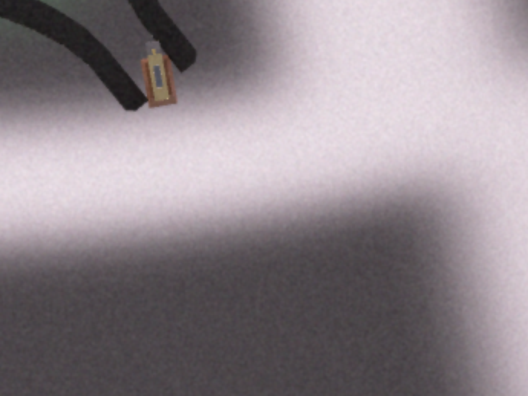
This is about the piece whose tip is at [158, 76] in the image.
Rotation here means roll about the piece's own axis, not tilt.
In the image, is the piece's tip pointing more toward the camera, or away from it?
Toward
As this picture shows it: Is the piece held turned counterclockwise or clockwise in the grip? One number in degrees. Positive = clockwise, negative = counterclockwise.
29.2
